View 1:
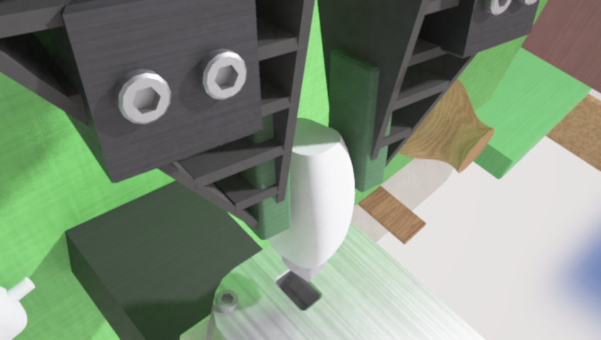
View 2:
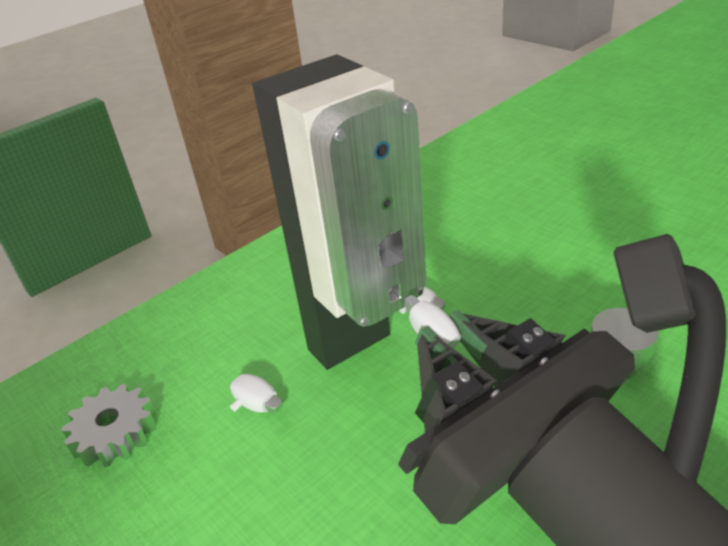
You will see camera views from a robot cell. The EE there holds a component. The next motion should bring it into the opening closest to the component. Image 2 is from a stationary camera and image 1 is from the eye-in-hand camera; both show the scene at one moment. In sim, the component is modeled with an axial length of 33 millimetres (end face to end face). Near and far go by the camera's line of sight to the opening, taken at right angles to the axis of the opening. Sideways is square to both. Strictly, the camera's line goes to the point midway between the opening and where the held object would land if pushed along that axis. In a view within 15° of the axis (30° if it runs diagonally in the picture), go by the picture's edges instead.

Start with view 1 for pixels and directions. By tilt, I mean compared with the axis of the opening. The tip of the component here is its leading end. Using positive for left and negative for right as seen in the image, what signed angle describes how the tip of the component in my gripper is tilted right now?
-16°

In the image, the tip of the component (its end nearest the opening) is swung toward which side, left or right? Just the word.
right

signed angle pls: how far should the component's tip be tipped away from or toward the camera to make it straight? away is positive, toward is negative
+3°

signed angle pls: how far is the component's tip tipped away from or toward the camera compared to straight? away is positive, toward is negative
-3°

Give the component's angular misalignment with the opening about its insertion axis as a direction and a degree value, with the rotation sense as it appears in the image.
anticlockwise 3 deg

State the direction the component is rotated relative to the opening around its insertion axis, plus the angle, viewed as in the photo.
counterclockwise, 3°

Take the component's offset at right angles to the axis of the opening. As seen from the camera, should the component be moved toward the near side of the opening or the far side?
far

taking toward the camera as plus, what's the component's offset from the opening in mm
+1 mm

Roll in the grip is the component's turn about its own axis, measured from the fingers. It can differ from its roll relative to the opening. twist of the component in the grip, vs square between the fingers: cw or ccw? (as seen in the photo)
ccw

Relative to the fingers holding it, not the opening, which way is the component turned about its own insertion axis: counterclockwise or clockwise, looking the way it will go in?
Counterclockwise
